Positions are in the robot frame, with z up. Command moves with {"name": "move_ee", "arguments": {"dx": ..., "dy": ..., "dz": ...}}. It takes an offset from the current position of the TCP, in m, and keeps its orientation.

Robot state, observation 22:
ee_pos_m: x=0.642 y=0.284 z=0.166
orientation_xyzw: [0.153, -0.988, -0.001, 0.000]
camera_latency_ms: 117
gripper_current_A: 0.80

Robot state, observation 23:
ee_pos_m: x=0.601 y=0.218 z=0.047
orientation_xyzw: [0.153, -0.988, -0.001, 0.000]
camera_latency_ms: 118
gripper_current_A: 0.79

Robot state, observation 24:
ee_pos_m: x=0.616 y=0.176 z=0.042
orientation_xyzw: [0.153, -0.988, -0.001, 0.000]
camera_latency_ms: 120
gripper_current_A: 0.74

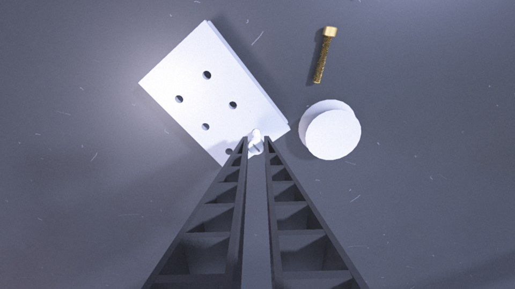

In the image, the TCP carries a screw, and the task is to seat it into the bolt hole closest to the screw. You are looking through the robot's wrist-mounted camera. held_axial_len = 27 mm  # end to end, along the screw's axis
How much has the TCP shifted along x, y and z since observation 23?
x=0.015 y=-0.042 z=-0.005
